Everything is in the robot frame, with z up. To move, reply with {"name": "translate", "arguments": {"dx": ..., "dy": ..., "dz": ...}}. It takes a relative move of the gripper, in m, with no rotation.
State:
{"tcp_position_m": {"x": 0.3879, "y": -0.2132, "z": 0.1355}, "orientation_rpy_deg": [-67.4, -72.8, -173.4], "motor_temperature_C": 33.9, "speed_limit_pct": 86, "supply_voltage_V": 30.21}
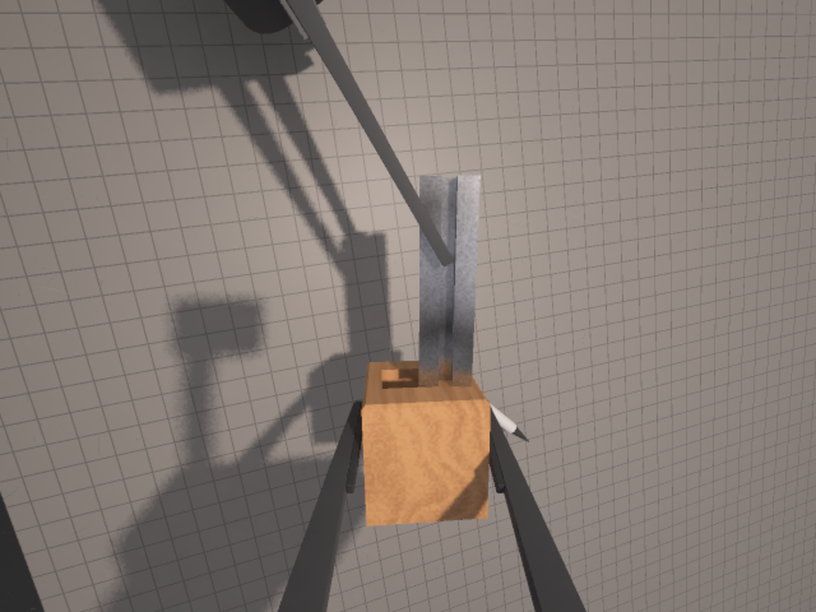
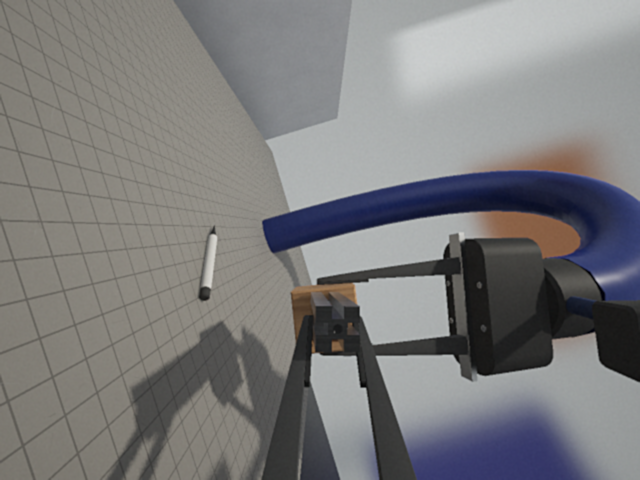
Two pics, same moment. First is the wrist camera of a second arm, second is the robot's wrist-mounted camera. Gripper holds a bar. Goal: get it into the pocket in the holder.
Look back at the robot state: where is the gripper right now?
{"x": 0.3879, "y": -0.2132, "z": 0.1355}
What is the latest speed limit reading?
86%
